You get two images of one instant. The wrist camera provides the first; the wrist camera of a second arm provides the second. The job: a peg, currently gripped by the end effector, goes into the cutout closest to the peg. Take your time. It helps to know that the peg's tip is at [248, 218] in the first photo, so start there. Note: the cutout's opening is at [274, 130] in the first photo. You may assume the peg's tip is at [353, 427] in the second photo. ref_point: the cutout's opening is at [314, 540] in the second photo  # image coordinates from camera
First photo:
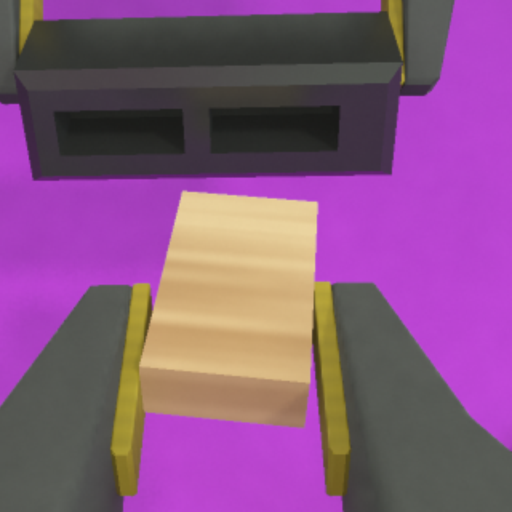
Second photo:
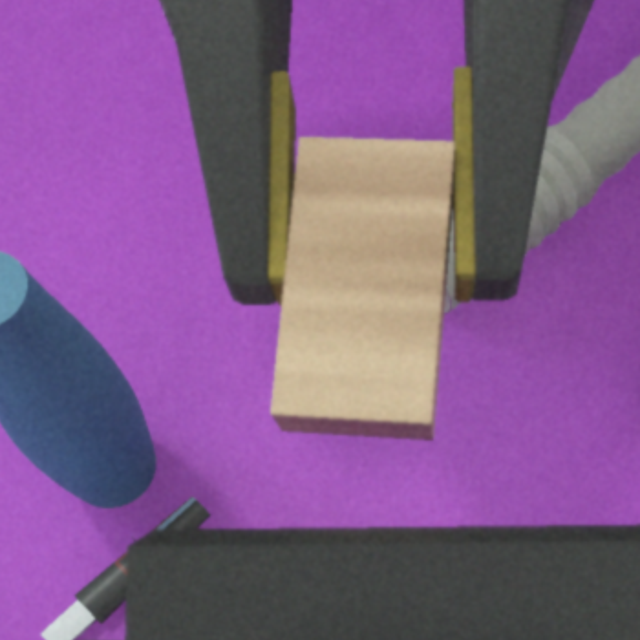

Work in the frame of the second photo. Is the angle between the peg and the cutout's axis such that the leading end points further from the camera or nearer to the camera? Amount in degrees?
0°
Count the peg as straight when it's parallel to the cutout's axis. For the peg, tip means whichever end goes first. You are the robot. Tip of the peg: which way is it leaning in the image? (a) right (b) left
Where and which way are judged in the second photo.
b
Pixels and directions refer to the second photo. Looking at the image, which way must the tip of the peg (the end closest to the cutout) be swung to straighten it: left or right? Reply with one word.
right
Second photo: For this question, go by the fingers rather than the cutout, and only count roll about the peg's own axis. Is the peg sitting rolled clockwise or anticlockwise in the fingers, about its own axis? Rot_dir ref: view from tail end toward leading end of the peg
clockwise
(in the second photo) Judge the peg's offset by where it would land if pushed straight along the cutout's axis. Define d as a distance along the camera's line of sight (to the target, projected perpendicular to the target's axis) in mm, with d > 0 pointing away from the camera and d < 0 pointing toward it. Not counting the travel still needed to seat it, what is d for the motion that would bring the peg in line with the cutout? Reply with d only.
-4.6
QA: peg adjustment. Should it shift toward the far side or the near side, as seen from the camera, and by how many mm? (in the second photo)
Near side, 4.6 mm
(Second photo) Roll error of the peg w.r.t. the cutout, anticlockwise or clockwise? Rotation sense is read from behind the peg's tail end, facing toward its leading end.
clockwise
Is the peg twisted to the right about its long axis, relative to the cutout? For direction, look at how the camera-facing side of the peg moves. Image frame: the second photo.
no
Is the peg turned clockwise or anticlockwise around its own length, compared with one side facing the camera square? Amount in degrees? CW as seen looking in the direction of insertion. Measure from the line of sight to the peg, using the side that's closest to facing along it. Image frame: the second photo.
clockwise, 8°
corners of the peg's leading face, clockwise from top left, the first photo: [182, 191], [317, 202], [313, 244], [182, 233]
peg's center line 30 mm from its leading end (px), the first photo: [223, 394]
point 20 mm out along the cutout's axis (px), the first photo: [279, 218]
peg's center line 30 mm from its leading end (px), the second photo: [378, 159]
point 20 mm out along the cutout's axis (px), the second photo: [315, 345]
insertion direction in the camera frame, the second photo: [0.00, 0.99, -0.14]
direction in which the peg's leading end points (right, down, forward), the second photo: [-0.09, 0.99, -0.13]
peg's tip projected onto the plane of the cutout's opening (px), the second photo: [353, 548]
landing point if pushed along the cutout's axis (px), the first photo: [247, 162]
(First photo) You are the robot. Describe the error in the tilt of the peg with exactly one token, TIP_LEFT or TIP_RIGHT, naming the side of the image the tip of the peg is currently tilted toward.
TIP_RIGHT
